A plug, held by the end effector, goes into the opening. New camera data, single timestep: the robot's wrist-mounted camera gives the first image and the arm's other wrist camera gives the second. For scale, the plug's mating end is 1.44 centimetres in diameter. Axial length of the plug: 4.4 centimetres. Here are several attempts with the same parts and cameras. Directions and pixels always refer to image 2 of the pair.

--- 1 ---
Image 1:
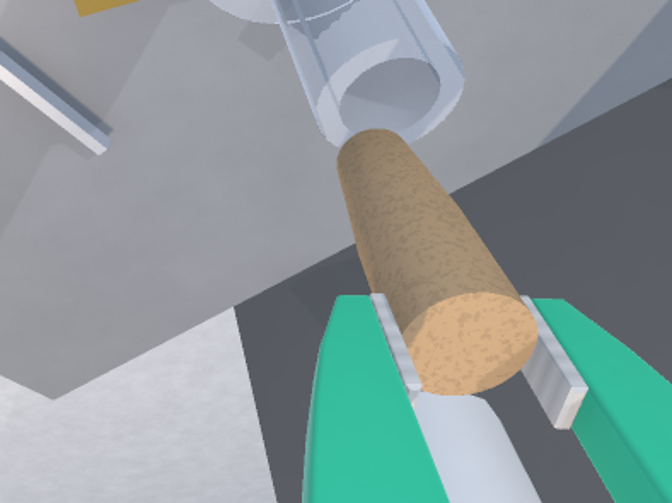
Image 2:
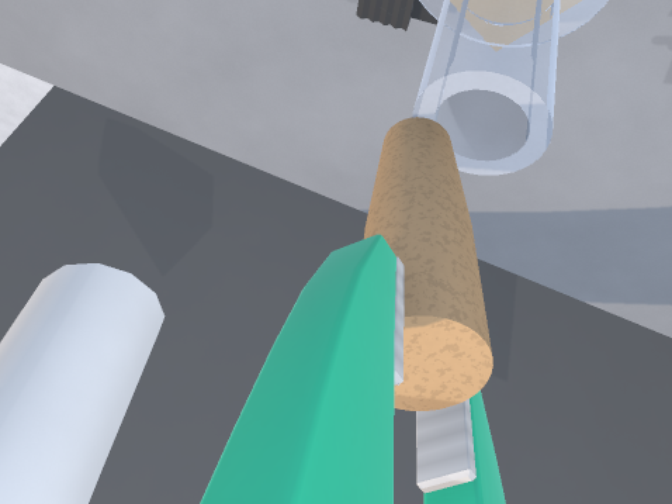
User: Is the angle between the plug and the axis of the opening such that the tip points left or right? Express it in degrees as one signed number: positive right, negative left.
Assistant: -9
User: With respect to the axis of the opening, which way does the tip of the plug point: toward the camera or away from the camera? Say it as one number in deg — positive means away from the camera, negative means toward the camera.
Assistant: +14
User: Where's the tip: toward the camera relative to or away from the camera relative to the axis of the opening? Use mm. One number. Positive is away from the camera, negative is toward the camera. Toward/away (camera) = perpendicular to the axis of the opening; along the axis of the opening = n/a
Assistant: +6
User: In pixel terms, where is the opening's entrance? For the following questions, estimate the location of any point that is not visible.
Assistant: [481, 127]
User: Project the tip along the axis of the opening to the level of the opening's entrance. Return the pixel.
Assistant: [419, 139]

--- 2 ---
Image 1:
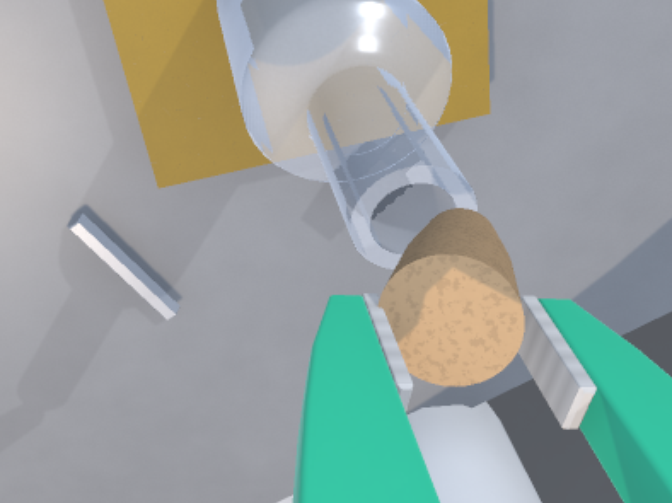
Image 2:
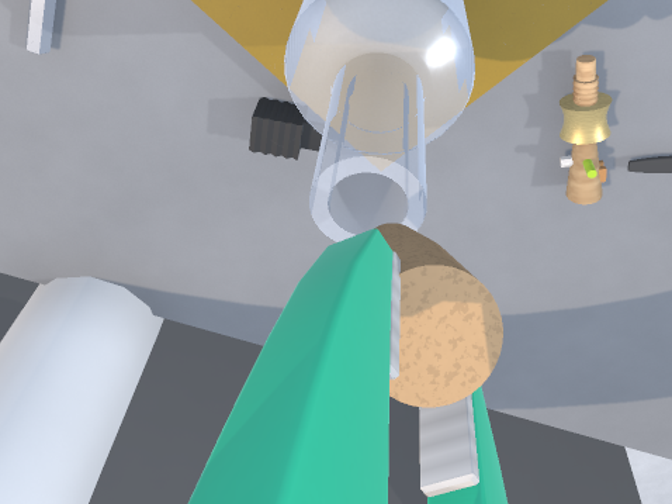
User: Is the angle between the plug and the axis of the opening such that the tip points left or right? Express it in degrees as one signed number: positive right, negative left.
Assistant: -5
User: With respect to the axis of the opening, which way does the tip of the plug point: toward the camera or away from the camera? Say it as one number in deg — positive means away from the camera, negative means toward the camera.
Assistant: +31
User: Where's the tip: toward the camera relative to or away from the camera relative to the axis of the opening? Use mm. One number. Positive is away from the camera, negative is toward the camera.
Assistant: +1
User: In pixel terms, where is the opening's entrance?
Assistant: [368, 205]
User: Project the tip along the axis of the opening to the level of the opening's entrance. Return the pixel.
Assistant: [393, 211]

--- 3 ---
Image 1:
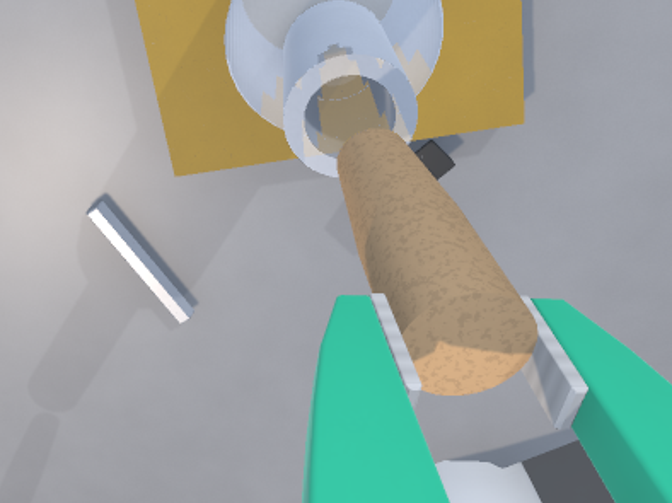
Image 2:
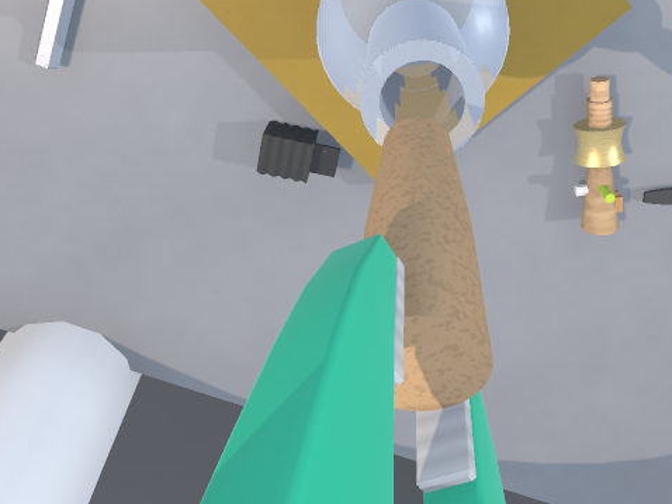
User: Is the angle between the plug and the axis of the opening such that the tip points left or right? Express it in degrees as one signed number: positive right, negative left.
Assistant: +3
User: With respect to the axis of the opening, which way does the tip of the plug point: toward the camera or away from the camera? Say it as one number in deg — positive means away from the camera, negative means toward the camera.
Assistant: -10
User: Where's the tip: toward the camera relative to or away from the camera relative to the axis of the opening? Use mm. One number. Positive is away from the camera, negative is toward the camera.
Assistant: +4
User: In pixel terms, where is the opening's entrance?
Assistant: [422, 102]
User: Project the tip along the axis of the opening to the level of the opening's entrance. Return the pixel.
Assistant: [415, 124]
